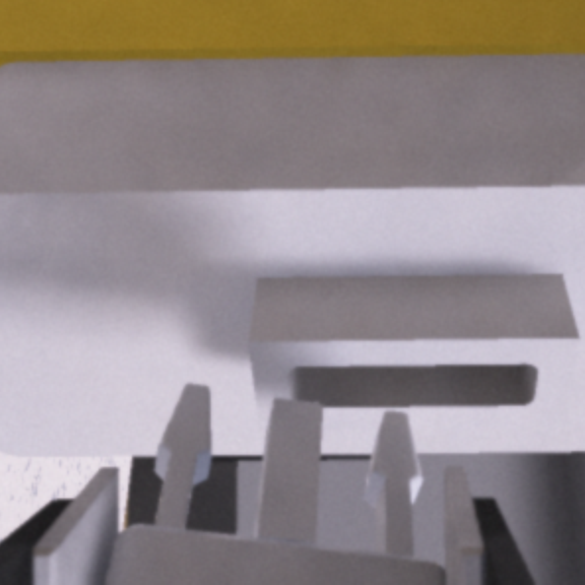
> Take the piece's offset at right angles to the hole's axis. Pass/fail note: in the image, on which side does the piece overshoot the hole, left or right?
Left
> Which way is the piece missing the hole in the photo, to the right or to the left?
It's missing it to the left.
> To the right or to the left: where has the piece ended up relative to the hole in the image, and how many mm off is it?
To the left, 15.4 mm
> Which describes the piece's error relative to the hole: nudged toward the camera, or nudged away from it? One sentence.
It's nudged toward the camera.
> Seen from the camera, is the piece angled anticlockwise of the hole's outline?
No
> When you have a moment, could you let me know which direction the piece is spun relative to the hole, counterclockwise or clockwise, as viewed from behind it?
Clockwise
